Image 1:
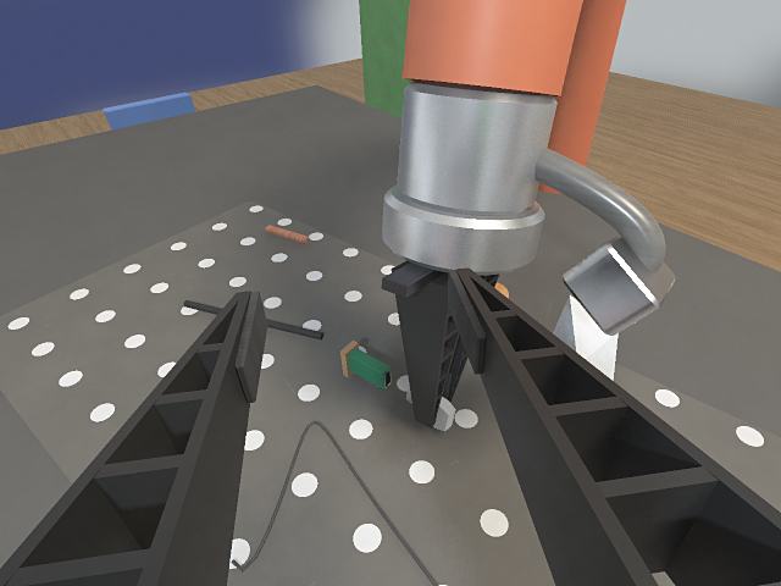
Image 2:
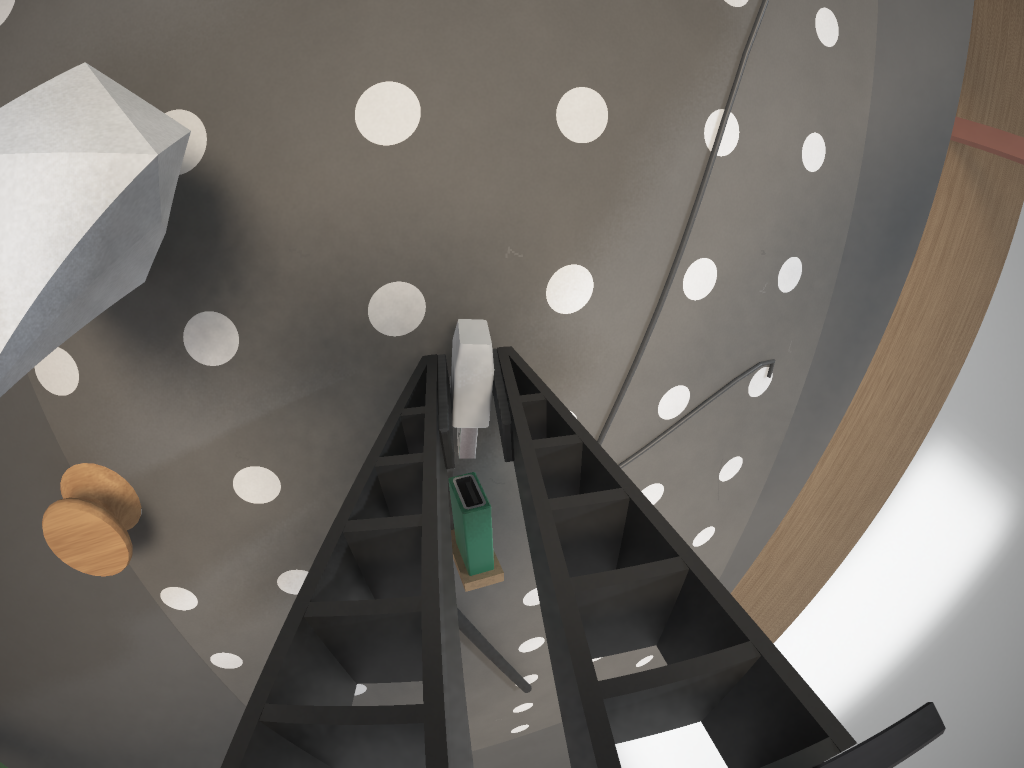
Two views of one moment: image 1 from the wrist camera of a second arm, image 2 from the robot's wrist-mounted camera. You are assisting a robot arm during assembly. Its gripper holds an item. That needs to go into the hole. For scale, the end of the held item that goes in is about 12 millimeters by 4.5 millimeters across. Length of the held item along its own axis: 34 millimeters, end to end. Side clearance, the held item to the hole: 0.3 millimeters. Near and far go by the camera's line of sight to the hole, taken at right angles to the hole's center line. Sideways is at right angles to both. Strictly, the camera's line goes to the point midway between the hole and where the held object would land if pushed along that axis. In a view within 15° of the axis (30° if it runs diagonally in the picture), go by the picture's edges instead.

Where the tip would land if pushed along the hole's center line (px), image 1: (387, 378)

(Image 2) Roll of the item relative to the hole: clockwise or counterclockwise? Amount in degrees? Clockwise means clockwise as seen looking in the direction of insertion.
Clockwise, 13°

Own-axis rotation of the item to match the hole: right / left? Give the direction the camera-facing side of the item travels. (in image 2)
Right
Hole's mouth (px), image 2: (468, 491)
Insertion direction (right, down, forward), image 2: [0.00, 0.84, 0.54]
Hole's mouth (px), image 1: (387, 378)
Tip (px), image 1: (409, 390)
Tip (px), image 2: (465, 445)
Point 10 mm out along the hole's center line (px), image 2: (466, 466)
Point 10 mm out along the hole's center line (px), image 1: (399, 385)
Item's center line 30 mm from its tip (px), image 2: (472, 347)

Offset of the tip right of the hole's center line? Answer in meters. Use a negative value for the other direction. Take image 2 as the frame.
0.0002

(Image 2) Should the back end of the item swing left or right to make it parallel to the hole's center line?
Left

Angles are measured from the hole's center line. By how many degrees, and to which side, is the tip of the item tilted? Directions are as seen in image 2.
7° to the left
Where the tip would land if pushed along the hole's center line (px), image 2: (469, 491)
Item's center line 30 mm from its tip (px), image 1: (444, 416)
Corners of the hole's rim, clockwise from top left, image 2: (455, 479), (470, 475), (483, 503), (466, 507)
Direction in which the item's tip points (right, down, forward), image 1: [-0.73, -0.44, 0.53]
